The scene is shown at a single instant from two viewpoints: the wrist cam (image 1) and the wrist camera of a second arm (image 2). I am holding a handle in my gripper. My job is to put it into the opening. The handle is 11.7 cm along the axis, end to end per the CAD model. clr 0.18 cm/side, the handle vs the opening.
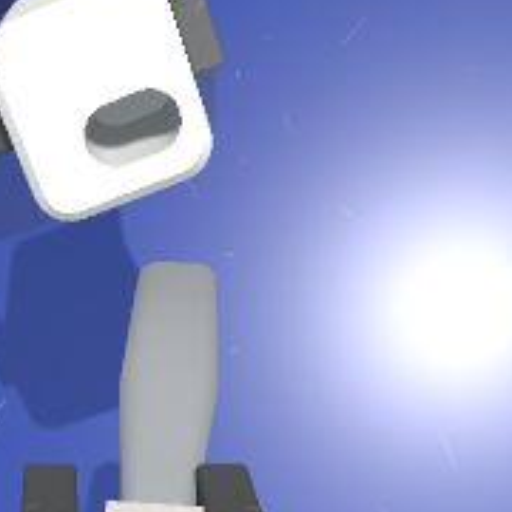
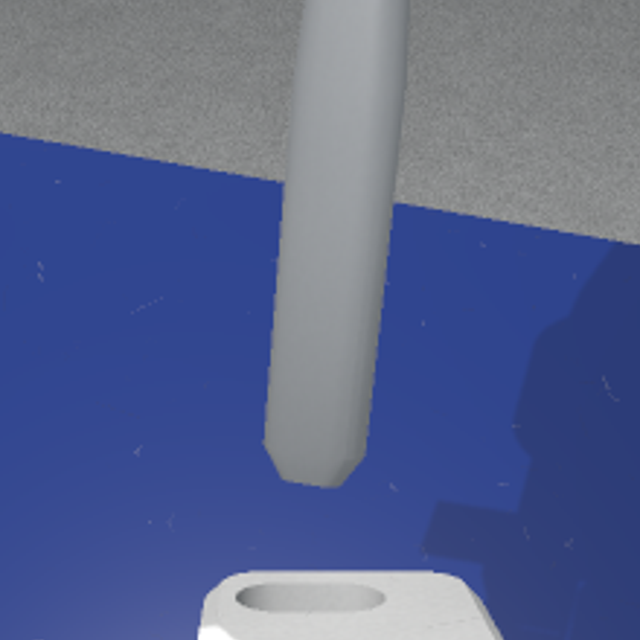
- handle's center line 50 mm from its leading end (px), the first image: [166, 404]
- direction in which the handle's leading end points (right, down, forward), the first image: [0.14, -0.48, 0.87]
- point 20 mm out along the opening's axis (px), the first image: [134, 155]
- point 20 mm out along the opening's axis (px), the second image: [312, 413]
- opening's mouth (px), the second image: [310, 596]
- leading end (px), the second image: [311, 481]
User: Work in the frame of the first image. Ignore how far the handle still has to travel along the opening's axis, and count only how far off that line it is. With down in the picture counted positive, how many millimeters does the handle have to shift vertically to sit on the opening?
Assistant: -22.7 mm
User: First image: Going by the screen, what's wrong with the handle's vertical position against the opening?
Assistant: It's low
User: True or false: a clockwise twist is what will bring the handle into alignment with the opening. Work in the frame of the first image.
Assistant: False
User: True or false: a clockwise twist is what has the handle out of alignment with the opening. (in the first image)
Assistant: True
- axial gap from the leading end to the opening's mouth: 7.7 mm
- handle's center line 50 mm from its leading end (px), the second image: [353, 38]
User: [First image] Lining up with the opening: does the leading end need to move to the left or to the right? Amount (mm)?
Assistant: left, 8.4 mm
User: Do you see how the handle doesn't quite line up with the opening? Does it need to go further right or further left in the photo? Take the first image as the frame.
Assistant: It needs to go further left.
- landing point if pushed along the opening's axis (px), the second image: [310, 540]
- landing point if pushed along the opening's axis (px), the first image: [175, 261]
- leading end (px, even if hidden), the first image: [177, 275]
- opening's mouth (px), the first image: [132, 128]
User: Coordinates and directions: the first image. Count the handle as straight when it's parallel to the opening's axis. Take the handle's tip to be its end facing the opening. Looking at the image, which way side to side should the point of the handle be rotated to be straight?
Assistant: Left
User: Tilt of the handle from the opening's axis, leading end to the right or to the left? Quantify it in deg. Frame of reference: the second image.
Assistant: left, 5°
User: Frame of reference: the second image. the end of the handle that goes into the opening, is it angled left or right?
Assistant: left
